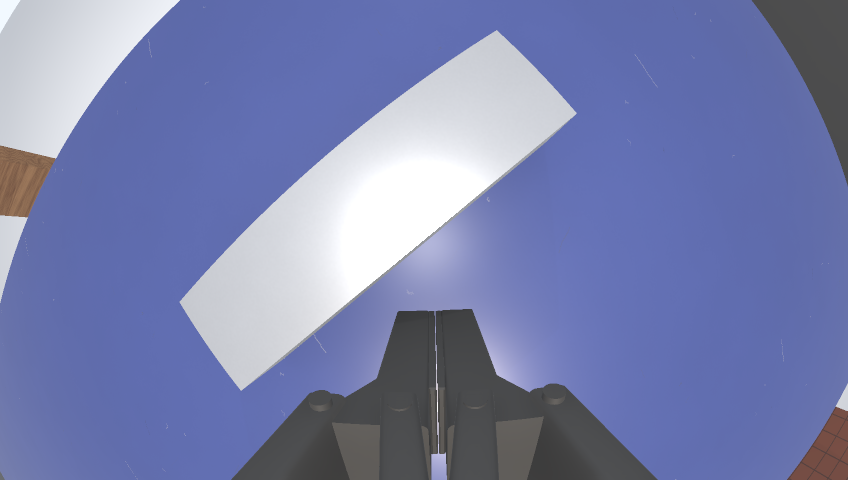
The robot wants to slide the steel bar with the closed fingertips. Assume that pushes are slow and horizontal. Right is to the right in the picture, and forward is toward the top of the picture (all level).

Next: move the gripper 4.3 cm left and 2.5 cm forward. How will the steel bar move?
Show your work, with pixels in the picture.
The push goes from [435, 342] to [296, 258].
In the picture, it goes mostly left.
The center of mass is at [368, 214].
The push's line passes below the center of mass.
Pushing left, below the center of mass, turns it clockwise.
Answer: It slides, and turns clockwise by about 30° (seen from above).
